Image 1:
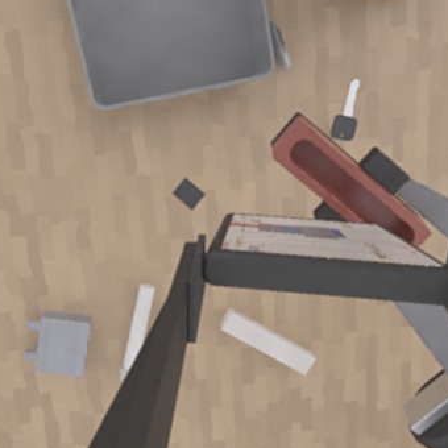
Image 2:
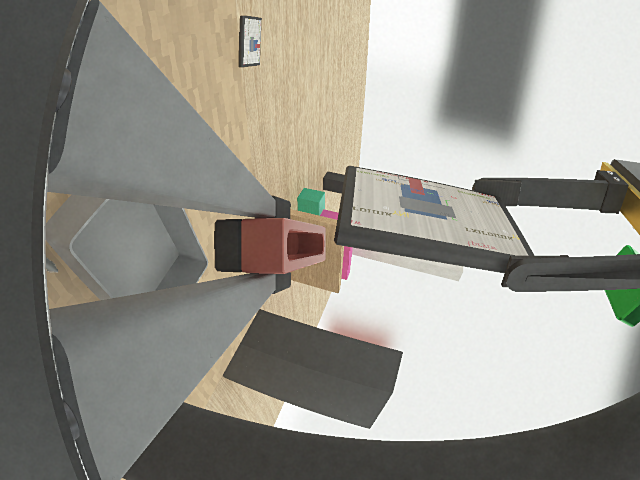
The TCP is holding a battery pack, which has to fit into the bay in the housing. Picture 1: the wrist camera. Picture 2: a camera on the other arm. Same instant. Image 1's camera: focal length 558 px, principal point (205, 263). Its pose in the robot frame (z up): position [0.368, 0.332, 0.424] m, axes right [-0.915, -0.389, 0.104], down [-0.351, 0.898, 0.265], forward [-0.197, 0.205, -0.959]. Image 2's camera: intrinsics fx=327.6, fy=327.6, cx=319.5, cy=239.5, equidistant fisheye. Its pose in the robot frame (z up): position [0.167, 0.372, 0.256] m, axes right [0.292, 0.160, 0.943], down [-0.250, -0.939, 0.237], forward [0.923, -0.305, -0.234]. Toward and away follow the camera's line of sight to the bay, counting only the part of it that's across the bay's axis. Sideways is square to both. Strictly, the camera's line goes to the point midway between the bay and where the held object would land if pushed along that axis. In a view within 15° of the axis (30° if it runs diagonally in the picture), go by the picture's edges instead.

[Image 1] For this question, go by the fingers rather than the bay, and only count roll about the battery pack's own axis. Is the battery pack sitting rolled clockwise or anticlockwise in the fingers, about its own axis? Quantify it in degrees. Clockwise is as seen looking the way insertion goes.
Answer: clockwise, 2.1°
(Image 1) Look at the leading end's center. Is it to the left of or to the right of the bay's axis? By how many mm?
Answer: left, 21.5 mm
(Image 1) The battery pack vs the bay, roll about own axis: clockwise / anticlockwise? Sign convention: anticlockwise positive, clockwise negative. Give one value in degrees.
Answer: 35.7
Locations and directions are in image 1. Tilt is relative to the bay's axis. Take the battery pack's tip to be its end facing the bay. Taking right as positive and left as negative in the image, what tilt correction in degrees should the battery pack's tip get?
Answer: 4.4°
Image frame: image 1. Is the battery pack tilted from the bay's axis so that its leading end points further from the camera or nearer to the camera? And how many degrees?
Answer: further, 12.6°
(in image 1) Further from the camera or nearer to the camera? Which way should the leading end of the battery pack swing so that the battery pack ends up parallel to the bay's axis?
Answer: nearer
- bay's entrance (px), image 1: (353, 196)
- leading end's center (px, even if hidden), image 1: (302, 228)
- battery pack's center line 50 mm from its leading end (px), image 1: (316, 253)
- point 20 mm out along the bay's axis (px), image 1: (363, 214)
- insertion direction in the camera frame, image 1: [0.08, -0.42, 0.91]
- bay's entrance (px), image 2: (309, 244)
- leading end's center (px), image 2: (340, 198)
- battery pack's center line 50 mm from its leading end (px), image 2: (453, 219)
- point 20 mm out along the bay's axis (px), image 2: (360, 244)
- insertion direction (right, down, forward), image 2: [-0.98, 0.00, 0.20]
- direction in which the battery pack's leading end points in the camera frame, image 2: [-0.98, -0.17, 0.04]
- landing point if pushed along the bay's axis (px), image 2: (314, 198)
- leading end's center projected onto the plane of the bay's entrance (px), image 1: (300, 218)
